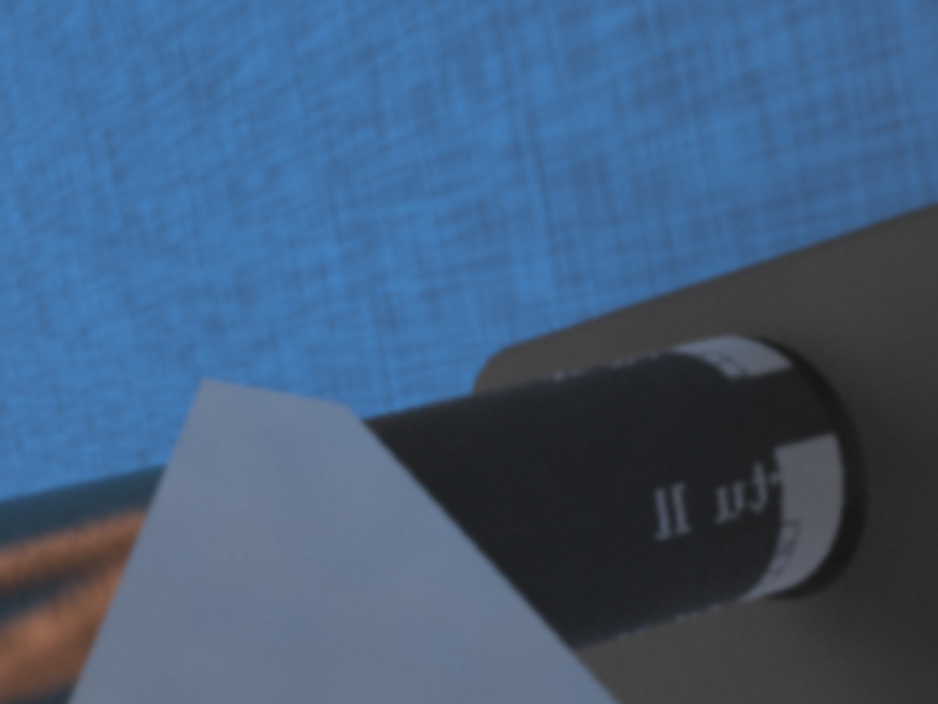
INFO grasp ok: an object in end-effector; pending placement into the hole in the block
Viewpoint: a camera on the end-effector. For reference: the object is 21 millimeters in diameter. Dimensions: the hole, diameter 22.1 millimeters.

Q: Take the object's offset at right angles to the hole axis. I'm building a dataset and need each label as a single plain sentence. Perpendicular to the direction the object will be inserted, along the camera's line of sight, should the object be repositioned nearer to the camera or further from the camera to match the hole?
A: It should be repositioned further from the camera.
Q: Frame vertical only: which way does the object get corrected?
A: Toward the bottom
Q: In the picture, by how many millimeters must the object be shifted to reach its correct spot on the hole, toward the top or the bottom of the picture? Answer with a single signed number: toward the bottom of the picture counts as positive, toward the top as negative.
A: +0.8 mm
